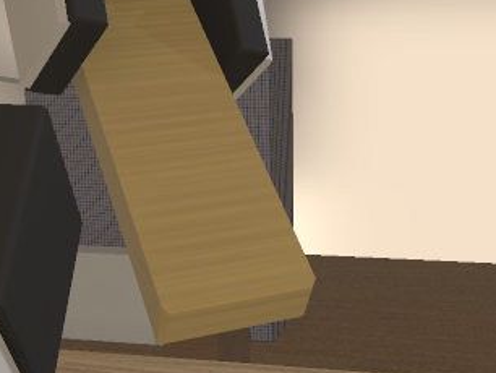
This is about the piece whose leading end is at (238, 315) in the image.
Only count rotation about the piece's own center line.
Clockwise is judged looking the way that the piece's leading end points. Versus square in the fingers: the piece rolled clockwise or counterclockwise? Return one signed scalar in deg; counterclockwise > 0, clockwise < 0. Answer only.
-18
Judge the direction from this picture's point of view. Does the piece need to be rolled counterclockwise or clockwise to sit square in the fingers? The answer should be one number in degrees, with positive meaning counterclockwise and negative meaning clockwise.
-18
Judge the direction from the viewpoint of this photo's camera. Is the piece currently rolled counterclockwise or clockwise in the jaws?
counterclockwise
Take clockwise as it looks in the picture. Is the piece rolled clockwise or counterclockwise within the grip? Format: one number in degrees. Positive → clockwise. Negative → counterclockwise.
-18
